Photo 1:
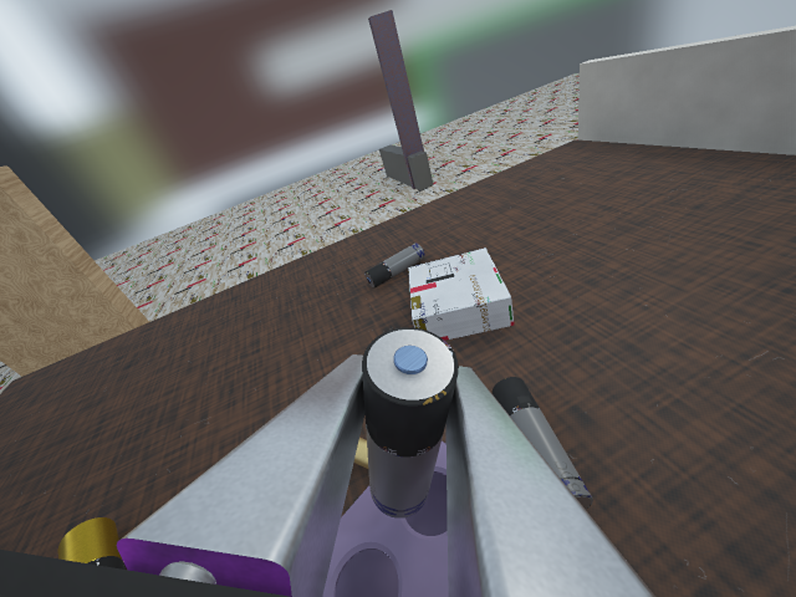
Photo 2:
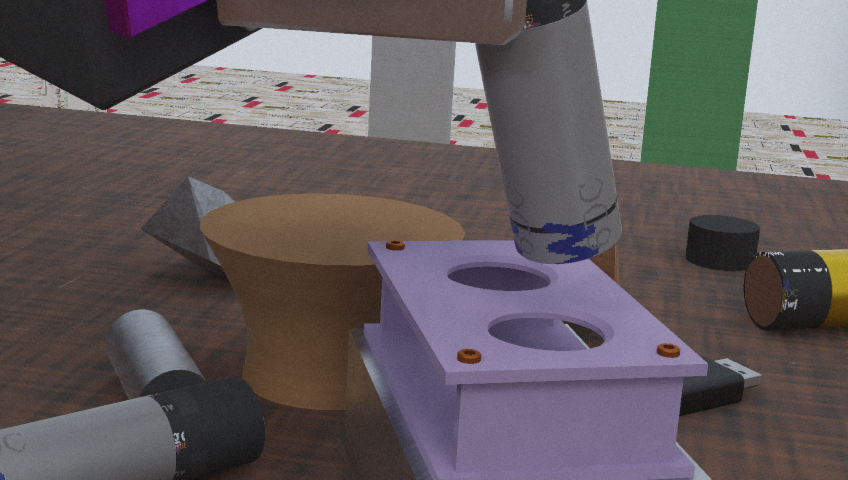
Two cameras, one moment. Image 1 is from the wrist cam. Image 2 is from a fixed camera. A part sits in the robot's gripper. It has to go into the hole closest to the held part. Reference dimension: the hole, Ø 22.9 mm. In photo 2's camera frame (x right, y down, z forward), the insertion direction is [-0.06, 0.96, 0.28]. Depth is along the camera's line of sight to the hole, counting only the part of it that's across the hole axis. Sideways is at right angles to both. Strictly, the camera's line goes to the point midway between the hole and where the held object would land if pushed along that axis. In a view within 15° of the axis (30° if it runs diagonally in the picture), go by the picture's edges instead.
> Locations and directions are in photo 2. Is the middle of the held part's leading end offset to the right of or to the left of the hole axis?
right
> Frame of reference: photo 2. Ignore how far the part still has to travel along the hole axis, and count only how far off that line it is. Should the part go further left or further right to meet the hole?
left
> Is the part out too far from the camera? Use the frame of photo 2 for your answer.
Yes
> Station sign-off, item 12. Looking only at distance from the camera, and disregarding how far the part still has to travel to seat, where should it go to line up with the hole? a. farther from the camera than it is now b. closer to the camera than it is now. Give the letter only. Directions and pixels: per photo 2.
b
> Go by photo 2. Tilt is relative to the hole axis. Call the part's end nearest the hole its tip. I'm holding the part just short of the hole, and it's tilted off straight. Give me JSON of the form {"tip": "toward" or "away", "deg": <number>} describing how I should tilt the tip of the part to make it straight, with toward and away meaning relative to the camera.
{"tip": "toward", "deg": 13.4}
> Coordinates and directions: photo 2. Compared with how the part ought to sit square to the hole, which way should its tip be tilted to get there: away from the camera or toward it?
Toward it
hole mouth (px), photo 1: [430, 500]
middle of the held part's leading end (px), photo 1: [399, 484]
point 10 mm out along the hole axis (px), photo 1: [424, 487]
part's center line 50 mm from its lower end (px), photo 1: [406, 410]
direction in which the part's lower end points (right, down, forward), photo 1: [-0.03, 0.75, 0.66]
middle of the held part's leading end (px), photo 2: [568, 238]
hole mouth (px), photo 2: [546, 326]
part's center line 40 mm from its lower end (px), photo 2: [534, 45]
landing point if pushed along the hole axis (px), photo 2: [561, 315]
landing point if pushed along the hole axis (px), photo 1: [410, 504]
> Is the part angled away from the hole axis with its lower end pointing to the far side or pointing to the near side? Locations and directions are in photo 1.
far side
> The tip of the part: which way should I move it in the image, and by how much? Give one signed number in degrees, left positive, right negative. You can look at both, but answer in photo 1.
-12.9°
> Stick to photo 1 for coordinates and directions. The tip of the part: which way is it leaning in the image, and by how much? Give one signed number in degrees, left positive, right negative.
12.9°
